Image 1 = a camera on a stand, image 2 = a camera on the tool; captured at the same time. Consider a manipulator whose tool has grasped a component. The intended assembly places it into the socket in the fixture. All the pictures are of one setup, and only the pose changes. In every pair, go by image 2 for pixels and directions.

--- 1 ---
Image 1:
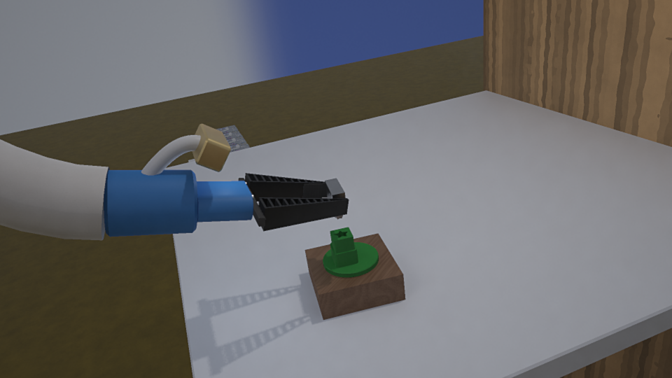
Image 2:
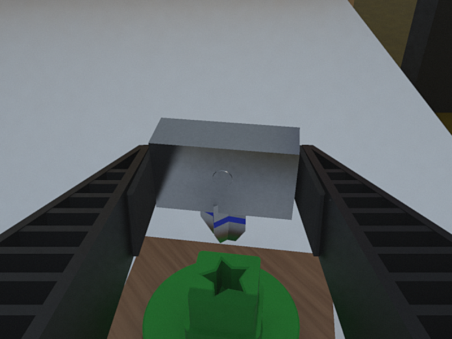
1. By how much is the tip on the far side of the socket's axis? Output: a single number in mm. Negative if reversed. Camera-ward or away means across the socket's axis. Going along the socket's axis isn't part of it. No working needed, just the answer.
-0.1

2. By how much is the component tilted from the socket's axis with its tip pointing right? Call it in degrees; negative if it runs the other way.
0
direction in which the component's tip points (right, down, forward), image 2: [0.00, 0.80, 0.60]

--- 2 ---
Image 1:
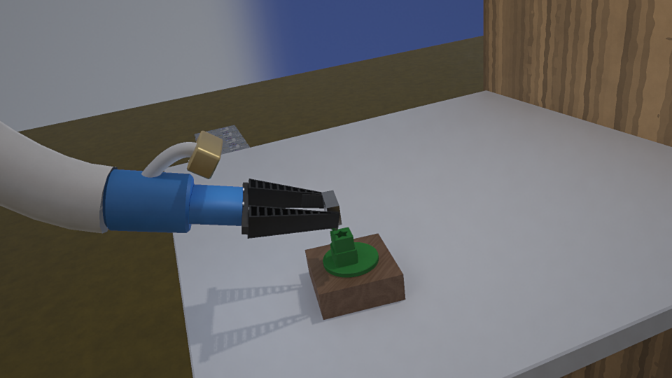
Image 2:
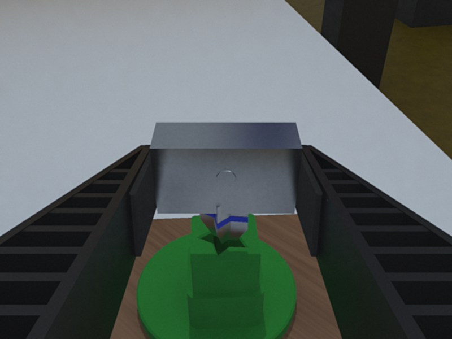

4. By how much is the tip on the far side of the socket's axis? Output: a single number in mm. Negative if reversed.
-6.5

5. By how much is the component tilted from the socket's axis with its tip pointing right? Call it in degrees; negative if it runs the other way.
0
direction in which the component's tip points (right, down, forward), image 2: [0.00, 0.80, 0.60]

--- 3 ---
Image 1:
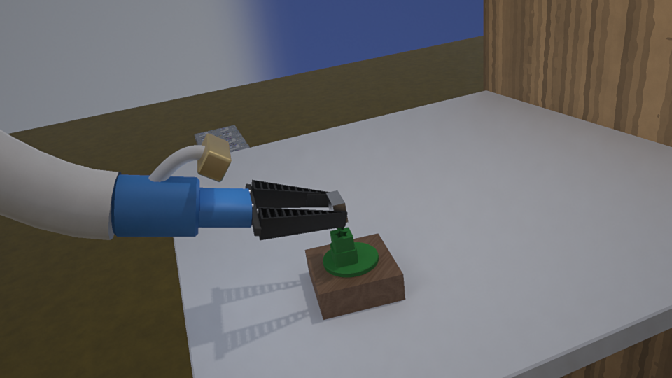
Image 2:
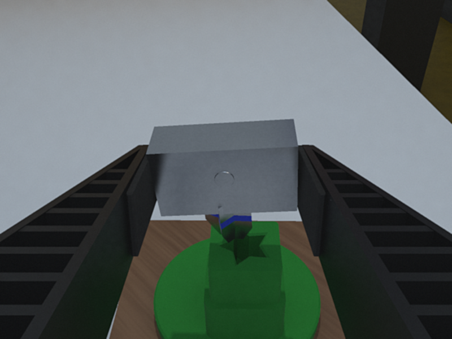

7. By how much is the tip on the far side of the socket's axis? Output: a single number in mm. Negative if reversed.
+0.7

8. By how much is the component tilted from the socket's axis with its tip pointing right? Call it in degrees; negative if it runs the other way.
+4
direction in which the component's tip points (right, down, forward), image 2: [0.09, 0.79, 0.61]
